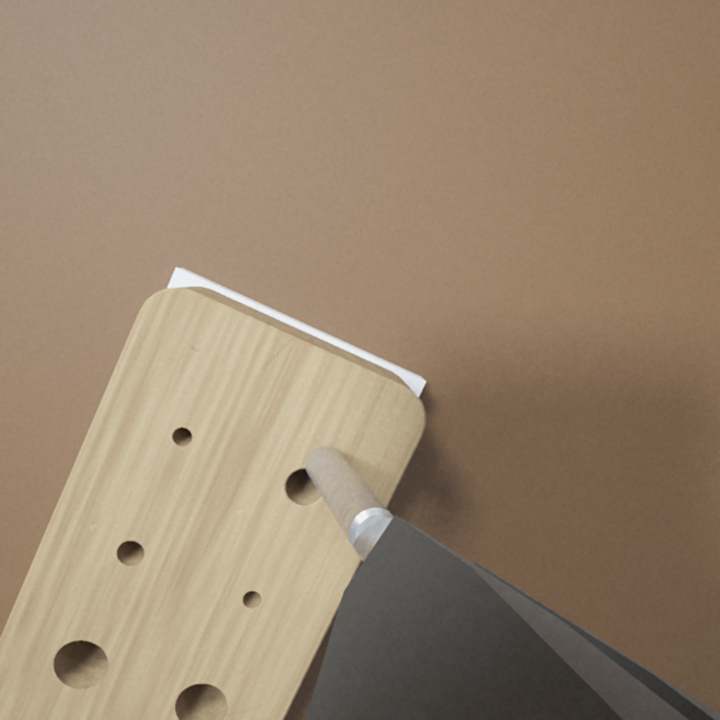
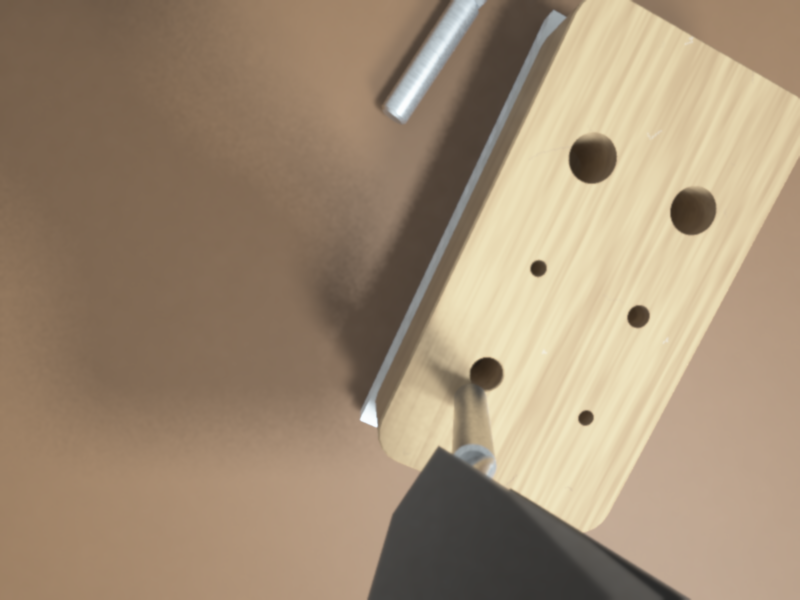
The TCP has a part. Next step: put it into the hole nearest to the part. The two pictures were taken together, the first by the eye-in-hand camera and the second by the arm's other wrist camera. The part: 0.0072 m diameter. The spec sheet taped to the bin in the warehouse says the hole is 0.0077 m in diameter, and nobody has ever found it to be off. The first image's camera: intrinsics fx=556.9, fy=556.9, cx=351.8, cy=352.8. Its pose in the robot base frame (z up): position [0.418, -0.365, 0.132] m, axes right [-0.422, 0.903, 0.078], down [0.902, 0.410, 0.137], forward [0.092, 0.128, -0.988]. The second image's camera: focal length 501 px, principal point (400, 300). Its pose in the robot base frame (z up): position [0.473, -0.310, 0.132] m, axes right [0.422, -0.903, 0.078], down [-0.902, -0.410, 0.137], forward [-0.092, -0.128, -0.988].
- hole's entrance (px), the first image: (304, 487)
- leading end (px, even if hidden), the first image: (323, 462)
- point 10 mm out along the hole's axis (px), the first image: (304, 508)
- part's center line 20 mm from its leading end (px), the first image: (350, 500)
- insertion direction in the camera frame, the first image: [-0.08, -0.14, 0.99]
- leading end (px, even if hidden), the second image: (470, 398)
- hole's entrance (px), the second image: (486, 373)
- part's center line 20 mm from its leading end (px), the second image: (472, 435)
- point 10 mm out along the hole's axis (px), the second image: (498, 387)
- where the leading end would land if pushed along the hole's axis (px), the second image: (469, 397)
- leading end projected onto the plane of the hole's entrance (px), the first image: (322, 461)
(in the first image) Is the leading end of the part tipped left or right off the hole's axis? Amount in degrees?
12° left
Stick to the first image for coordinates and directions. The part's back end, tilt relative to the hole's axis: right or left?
right
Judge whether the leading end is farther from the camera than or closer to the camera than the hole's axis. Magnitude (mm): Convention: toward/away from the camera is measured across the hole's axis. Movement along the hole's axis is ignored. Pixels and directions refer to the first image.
5 mm closer
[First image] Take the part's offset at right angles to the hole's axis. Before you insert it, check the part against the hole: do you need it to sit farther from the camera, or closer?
Farther
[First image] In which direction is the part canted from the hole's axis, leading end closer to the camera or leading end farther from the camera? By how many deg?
0°
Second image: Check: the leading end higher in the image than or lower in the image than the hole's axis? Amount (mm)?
5 mm lower
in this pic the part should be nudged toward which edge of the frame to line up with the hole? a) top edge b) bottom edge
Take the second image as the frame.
a
